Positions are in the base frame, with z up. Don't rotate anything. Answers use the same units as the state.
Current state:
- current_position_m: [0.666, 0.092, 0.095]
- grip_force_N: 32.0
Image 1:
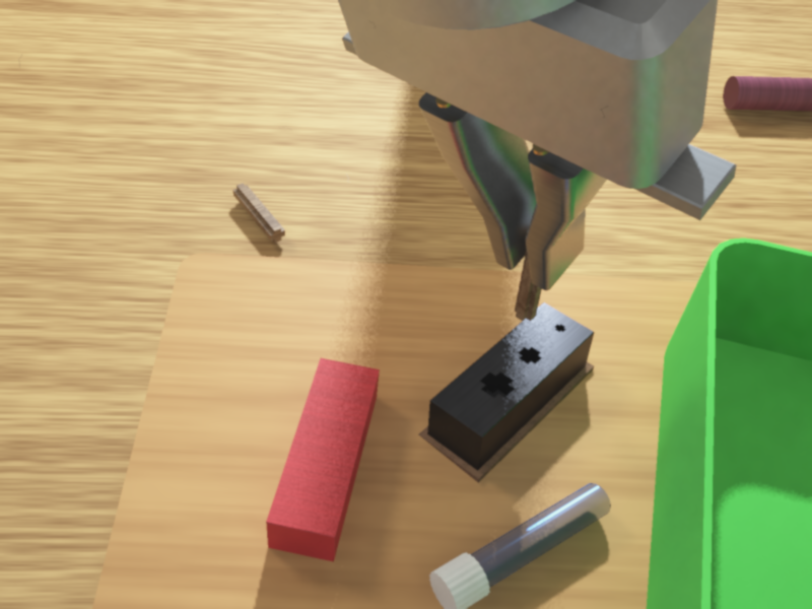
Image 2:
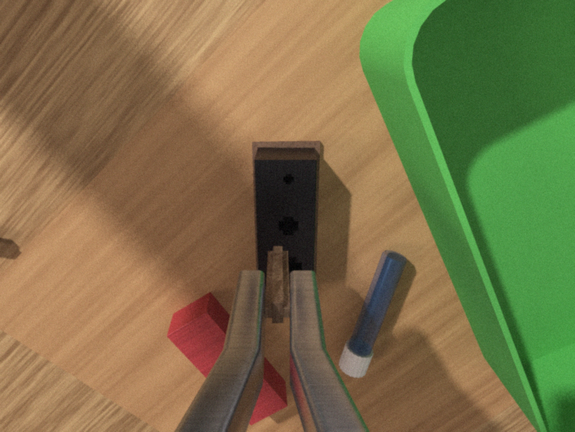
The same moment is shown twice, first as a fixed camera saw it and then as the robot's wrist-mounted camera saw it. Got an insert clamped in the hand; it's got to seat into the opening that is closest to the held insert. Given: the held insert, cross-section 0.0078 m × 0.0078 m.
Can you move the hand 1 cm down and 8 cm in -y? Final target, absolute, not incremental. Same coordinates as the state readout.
[0.666, 0.012, 0.085]
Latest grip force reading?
32.0 N
